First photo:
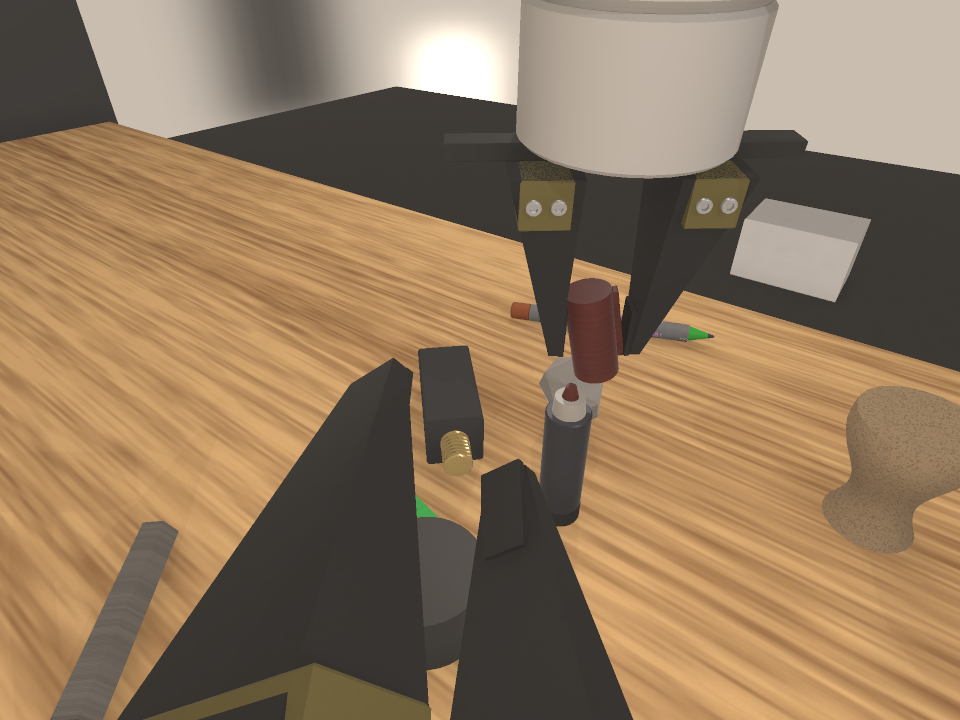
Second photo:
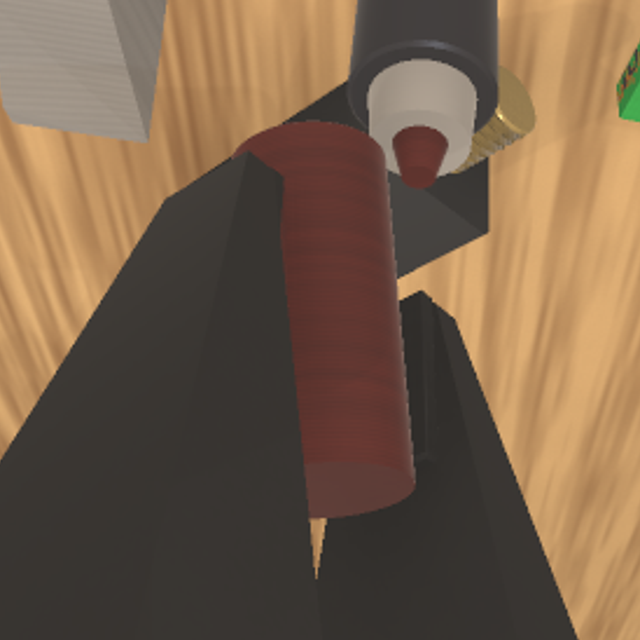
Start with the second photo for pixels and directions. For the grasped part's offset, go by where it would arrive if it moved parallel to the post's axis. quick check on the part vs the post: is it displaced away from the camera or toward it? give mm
toward the camera, 3.4 mm
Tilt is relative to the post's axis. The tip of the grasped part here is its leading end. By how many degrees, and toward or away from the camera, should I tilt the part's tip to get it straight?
8 degrees, away from the camera.
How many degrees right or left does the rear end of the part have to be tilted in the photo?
8° left.
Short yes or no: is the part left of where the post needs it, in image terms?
Yes
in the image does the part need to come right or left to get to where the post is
right
